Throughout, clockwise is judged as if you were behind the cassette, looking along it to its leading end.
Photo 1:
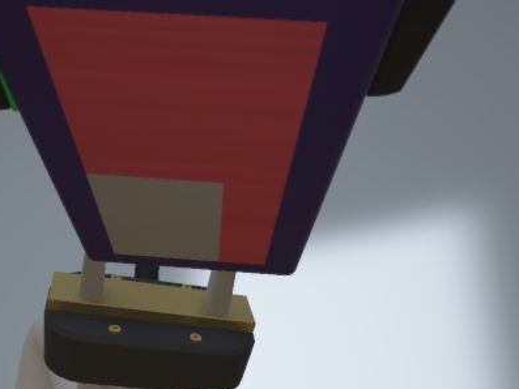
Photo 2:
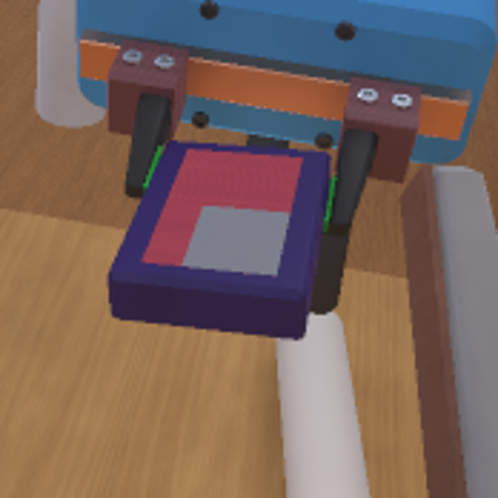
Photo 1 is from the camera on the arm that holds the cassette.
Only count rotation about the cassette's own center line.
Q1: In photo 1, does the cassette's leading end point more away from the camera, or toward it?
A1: away
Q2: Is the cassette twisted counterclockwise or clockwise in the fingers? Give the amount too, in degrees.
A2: clockwise, 7.0°
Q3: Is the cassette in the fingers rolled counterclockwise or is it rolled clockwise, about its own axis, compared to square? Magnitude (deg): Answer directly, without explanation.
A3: clockwise, 7.0°
